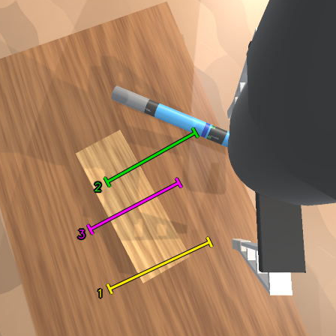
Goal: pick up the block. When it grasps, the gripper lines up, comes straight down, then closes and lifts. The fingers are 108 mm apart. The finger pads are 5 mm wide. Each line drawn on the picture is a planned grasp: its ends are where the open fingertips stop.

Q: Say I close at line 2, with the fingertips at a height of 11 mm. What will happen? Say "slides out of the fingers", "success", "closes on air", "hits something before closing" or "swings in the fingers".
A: hits something before closing
